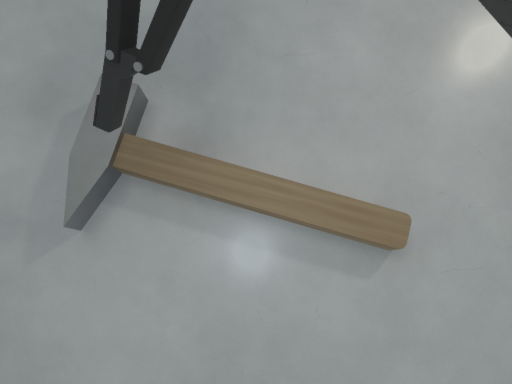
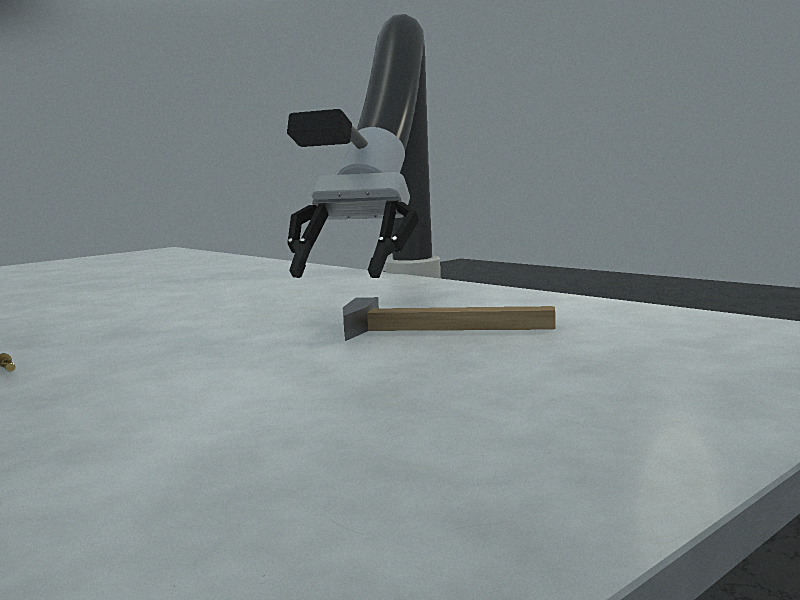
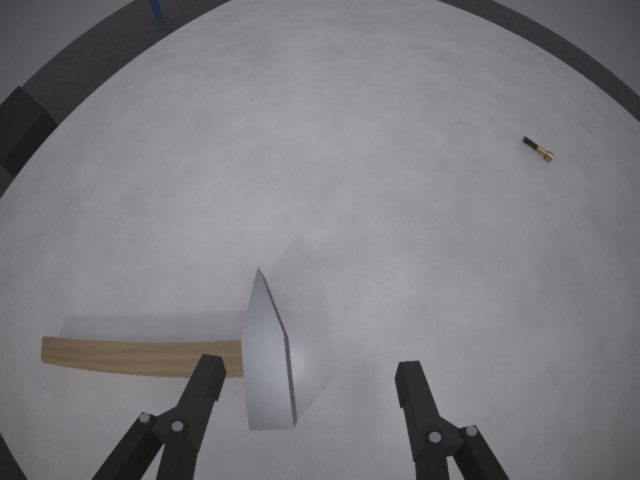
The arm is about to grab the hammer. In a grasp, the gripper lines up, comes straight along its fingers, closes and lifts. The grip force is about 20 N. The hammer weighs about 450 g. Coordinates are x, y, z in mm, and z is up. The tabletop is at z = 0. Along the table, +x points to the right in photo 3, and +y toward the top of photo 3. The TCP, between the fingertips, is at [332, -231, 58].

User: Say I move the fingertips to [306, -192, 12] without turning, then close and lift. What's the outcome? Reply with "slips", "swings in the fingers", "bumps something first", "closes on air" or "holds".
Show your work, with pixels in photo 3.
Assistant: Open fingertips: [214, 305] and [336, 310]
Their height above the table: 12 mm
Way in: clear.
The fingers overlap it by 28 mm from their tips.
Width at the pads: 24 mm
Once gripped, the pads press on it about 10° from head-on.
Weight: about 450 g
Center of mass: [249, 363]
The pads can hold that.
Answer: holds
